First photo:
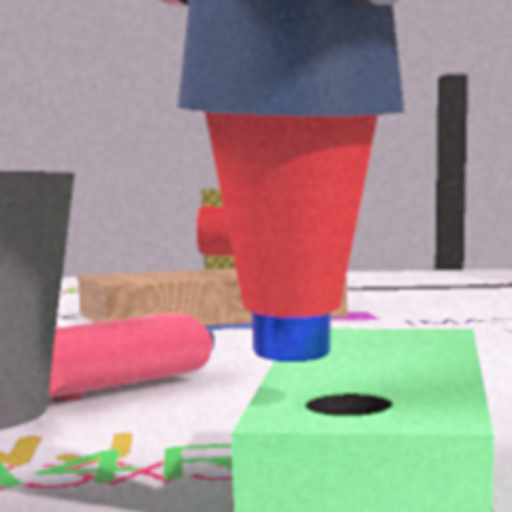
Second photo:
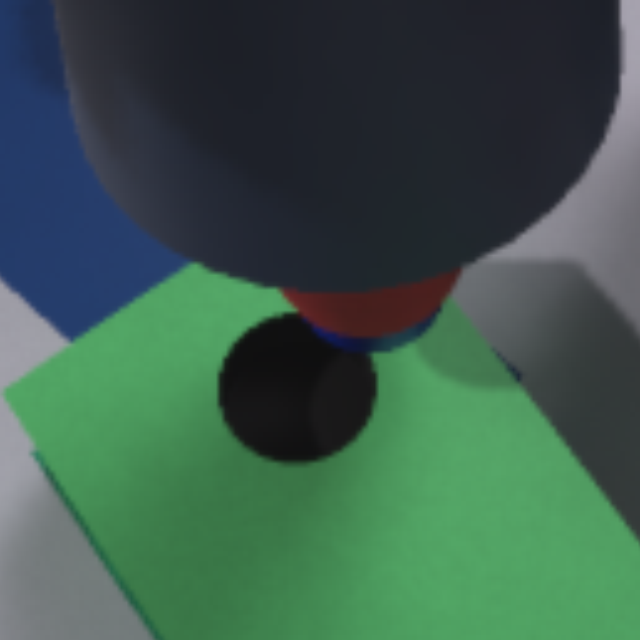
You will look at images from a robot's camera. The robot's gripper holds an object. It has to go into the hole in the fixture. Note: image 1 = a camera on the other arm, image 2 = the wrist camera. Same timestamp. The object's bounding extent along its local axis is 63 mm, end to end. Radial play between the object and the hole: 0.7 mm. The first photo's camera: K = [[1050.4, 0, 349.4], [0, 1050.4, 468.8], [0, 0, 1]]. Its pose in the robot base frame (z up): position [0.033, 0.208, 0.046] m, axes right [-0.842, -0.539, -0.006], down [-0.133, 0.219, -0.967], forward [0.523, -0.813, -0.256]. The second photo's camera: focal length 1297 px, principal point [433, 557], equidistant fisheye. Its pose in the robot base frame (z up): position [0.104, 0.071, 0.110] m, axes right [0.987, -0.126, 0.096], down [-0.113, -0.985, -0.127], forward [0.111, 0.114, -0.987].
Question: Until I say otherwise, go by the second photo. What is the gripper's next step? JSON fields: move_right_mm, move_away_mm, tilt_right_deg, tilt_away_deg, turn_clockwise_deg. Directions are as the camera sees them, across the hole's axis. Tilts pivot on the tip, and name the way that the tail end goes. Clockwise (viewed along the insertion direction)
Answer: {"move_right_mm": -5.7, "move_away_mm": -4.4, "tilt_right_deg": 3, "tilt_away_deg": -1, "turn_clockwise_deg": 0}
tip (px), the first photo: [291, 352]
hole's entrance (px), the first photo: [348, 404]
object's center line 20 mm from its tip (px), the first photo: [291, 191]
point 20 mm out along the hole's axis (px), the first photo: [347, 248]
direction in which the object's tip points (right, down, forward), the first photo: [-0.02, 0.93, 0.37]
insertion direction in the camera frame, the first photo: [0.01, 0.94, 0.33]
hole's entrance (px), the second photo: [297, 386]
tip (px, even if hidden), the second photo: [372, 286]
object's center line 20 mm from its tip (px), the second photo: [354, 139]
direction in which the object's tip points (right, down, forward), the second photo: [0.00, 0.20, 0.98]
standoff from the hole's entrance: 7 mm
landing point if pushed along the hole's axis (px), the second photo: [371, 324]
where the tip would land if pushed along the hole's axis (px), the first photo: [293, 405]
